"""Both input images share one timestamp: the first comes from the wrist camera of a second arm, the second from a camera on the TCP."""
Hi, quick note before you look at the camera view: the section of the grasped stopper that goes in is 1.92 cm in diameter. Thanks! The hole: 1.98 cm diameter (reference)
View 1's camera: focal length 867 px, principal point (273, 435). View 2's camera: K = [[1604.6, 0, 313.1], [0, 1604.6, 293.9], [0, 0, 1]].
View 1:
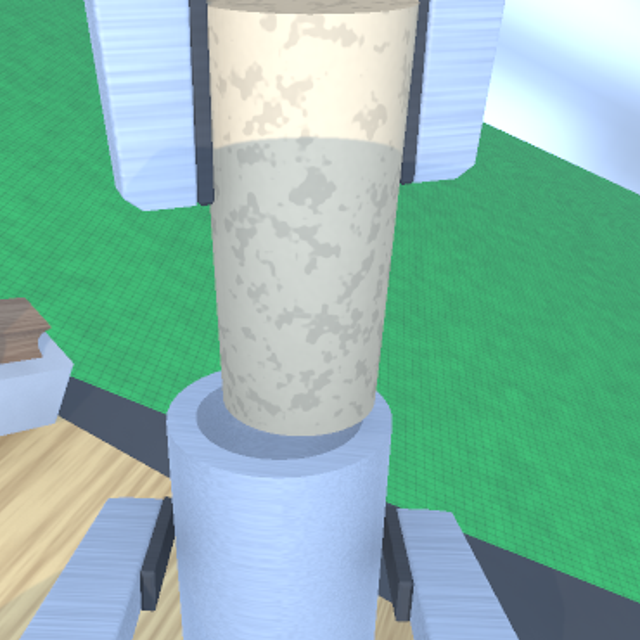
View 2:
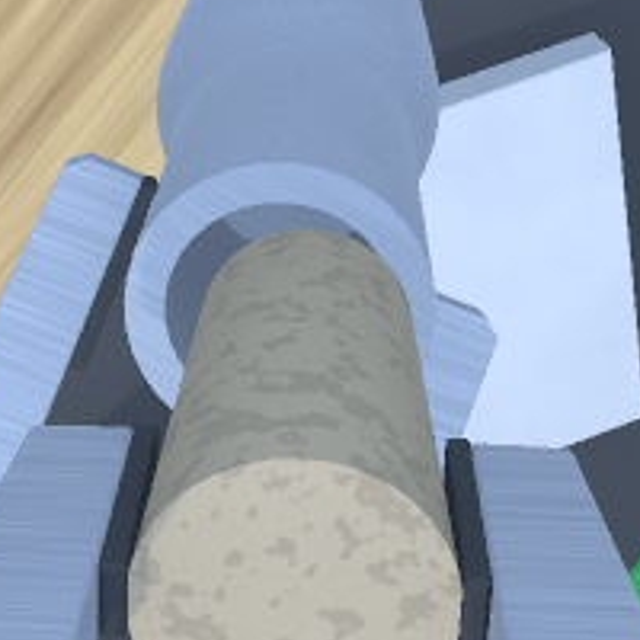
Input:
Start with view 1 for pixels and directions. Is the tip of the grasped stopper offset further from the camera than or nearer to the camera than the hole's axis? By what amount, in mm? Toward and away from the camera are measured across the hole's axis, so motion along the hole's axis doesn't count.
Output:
0.4 mm further
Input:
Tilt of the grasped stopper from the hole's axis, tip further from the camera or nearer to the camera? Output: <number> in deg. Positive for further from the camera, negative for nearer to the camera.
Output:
0.6
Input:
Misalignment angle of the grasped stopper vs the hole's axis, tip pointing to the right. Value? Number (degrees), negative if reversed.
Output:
-0.3
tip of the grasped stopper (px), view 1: (298, 395)
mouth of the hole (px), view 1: (279, 413)
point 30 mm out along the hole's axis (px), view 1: (279, 156)
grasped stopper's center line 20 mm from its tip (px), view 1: (302, 230)
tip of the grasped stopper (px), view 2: (306, 328)
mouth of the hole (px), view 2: (280, 312)
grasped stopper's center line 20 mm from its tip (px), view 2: (301, 438)
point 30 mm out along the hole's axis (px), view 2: (265, 480)
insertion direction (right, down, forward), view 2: [0.01, -0.37, 0.93]
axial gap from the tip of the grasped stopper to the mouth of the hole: 2.3 mm
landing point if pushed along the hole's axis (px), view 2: (306, 317)
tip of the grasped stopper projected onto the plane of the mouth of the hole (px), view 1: (298, 412)
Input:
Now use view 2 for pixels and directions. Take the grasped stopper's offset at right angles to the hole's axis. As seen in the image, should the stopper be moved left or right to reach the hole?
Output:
Left
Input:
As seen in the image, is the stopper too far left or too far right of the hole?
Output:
Too far right
